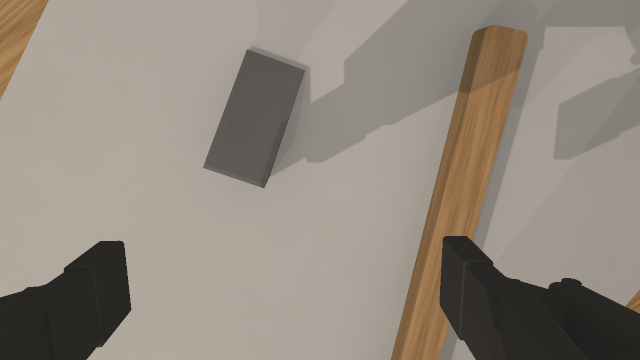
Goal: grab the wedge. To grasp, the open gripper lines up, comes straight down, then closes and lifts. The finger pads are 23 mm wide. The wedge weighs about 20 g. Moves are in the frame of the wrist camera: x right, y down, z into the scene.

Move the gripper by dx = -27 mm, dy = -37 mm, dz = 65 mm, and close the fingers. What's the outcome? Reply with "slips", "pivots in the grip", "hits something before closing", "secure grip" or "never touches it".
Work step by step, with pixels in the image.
Open fingertips: (130, 172) and (349, 169)
Their height above the table: 7 mm
Way in: clear.
The fingers overlap it by 17 mm from their tips.
Width at the pads: 32 mm
Once gripped, the pads press on it about 10° from head-on.
Weight: about 20 g
Center of mass: (252, 131), 17 mm horizontally from the middle of where it's gripped
The pads can hold that.
Answer: secure grip
